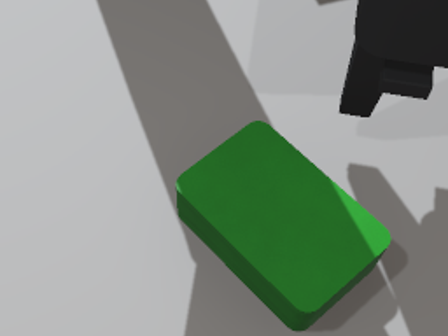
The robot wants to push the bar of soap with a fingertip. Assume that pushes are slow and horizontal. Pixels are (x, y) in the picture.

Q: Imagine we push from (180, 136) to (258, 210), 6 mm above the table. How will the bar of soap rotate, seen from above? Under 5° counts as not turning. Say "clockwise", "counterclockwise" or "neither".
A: neither
